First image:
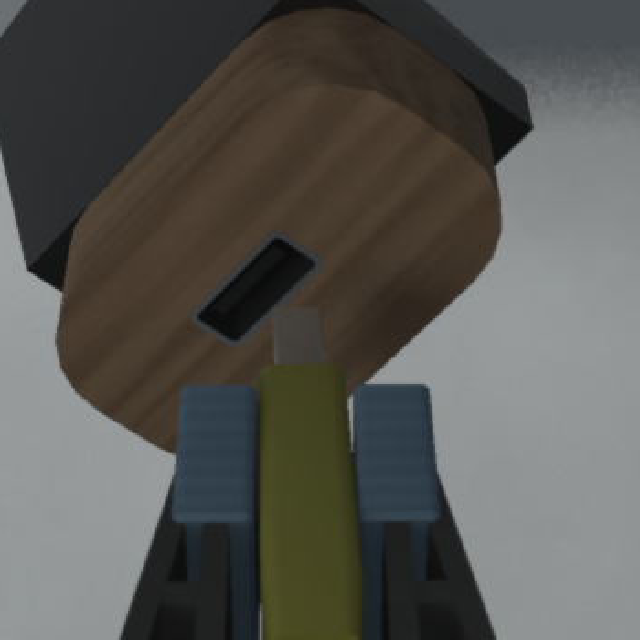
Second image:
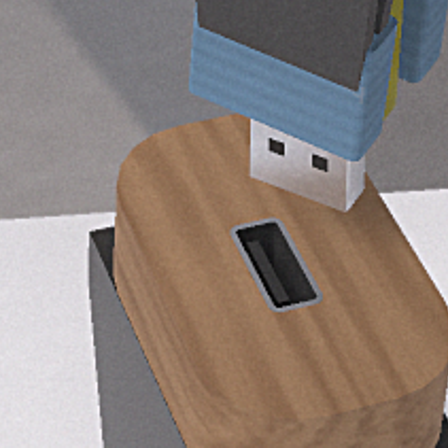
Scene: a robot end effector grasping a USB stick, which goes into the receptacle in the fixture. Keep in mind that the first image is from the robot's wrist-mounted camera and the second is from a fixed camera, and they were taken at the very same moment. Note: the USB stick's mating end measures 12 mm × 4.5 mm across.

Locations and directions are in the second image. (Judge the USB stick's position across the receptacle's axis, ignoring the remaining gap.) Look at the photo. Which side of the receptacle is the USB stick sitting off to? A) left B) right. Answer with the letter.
B
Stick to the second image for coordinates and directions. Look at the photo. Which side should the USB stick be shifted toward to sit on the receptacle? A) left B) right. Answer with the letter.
A
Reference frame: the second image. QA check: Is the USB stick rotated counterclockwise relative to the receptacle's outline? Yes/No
Yes
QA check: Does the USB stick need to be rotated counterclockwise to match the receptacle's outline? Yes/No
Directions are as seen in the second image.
No
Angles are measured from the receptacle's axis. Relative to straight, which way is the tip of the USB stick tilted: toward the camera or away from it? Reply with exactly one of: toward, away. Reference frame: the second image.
toward
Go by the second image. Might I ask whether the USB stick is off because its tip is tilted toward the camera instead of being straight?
Yes
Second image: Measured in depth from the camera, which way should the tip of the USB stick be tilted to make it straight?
Away from the camera
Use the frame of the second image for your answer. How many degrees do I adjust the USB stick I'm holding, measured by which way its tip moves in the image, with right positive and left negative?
-3°
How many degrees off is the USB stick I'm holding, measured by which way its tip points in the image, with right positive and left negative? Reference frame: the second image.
3°
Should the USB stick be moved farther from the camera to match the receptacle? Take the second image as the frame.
No
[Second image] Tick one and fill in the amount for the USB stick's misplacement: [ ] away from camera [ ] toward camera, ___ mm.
Away from camera, 3.3 mm
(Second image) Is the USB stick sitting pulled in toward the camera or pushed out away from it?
Pushed out away from the camera, 3.3 mm.
